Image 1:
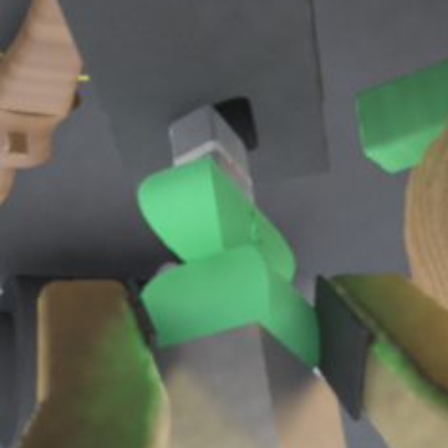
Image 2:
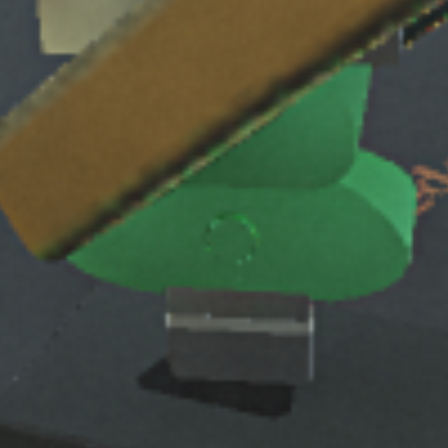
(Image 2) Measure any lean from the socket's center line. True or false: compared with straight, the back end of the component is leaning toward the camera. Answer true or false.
true
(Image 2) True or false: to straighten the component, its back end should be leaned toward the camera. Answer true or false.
false
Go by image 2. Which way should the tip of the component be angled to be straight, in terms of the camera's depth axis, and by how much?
Toward the camera, 2°
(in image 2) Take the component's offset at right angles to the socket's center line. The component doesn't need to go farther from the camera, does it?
No, it doesn't.
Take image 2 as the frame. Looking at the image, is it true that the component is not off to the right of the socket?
No
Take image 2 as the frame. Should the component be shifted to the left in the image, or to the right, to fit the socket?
It should be shifted to the left.
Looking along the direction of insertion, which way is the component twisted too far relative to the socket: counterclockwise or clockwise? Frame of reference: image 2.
counterclockwise
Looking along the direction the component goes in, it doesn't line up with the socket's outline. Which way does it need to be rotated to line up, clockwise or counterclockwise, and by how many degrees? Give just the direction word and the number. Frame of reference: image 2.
clockwise 14
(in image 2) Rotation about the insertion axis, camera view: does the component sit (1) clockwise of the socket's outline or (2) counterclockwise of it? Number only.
2
